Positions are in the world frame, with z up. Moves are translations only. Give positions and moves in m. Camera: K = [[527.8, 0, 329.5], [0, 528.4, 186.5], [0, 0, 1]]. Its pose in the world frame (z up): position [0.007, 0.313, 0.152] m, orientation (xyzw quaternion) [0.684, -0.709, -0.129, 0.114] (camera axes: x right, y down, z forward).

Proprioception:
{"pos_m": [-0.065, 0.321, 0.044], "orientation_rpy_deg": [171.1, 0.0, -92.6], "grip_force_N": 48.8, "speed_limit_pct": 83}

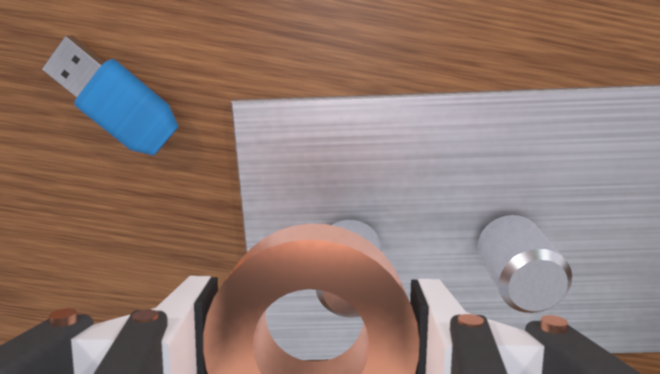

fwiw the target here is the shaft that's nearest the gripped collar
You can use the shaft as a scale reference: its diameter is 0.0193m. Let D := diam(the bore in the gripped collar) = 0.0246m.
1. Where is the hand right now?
[-0.065, 0.321, 0.044]

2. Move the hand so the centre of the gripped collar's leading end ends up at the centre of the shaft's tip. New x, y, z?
[-0.064, 0.312, 0.035]

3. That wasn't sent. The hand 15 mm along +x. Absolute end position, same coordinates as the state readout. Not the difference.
[-0.050, 0.321, 0.044]
